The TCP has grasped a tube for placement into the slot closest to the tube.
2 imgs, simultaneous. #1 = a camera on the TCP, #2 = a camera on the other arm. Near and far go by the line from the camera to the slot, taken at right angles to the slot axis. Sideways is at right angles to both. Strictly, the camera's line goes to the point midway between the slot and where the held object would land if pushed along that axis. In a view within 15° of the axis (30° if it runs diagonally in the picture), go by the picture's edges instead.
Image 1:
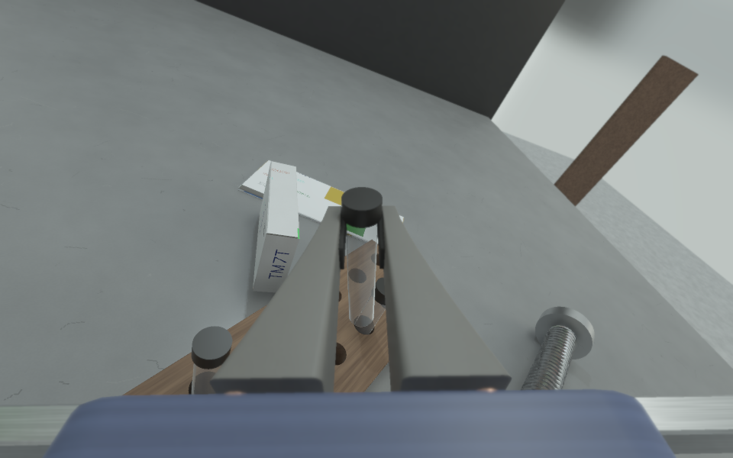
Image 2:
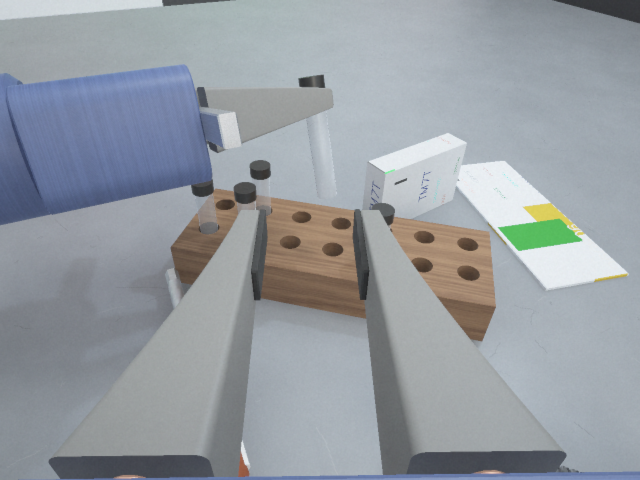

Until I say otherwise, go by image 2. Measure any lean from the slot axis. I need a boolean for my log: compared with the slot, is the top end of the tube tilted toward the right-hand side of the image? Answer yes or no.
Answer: no
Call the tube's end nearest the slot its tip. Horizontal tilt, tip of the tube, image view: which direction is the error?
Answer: Right
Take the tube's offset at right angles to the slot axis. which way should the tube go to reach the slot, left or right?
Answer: right
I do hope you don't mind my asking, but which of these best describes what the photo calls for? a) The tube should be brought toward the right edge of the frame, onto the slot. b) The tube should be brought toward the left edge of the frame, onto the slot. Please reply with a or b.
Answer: a
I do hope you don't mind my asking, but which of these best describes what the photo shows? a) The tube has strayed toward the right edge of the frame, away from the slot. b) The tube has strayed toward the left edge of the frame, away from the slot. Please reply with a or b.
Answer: b
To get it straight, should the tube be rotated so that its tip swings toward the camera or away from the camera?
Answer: Away from the camera
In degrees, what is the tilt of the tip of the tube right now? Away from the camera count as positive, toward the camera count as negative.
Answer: -17°
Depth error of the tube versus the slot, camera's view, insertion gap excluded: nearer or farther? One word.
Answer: nearer
